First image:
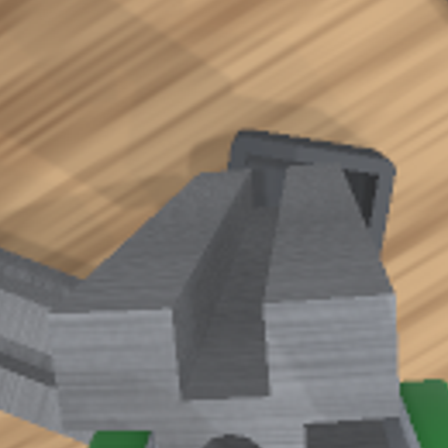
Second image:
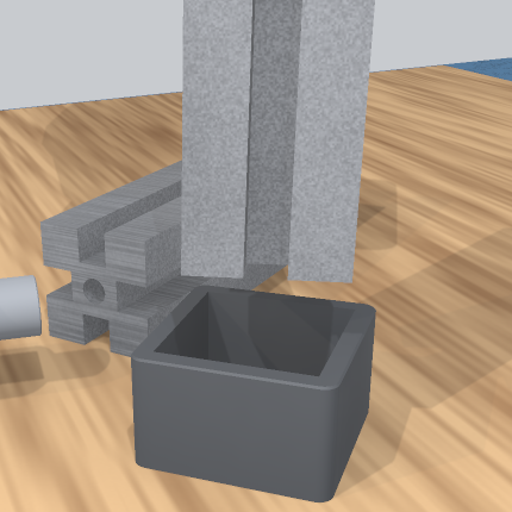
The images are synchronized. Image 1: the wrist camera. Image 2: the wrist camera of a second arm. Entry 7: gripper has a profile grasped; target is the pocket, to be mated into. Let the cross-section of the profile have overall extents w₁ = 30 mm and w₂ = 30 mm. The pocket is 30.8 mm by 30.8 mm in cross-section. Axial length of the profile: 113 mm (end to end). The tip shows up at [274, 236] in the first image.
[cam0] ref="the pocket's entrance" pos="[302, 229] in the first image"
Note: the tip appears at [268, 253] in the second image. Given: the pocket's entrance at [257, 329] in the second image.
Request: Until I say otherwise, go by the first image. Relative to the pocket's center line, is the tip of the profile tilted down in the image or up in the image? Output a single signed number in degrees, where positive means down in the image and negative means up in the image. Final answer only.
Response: 1
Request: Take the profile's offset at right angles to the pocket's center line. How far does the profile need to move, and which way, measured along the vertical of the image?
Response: 1.0 mm toward the bottom
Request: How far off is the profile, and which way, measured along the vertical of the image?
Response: 1.0 mm toward the top
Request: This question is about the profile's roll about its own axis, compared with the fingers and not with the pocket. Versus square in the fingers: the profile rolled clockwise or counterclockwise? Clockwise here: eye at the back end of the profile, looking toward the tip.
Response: Counterclockwise
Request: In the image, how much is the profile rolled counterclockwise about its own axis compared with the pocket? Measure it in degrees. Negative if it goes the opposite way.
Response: 14
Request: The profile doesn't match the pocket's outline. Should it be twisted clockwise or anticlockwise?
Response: clockwise
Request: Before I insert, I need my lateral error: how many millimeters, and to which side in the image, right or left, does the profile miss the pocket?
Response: 6.5 mm, left
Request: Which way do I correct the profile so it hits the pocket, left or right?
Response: right
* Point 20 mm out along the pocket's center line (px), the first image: [305, 247]
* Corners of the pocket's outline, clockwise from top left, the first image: [246, 153], [379, 174], [355, 302], [226, 282]
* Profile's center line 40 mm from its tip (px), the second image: [278, 35]
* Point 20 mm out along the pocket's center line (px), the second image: [259, 230]
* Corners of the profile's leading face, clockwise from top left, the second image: [198, 228], [346, 233], [352, 282], [181, 275]
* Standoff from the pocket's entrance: 13.3 mm
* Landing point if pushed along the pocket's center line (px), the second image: [267, 316]
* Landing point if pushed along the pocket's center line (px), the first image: [274, 225]
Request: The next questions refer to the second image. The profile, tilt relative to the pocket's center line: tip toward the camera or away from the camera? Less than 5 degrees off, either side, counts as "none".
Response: none
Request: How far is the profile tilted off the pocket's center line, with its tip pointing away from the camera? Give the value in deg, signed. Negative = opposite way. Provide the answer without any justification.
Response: -2
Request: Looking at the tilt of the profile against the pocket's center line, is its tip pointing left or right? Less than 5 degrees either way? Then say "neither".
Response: neither
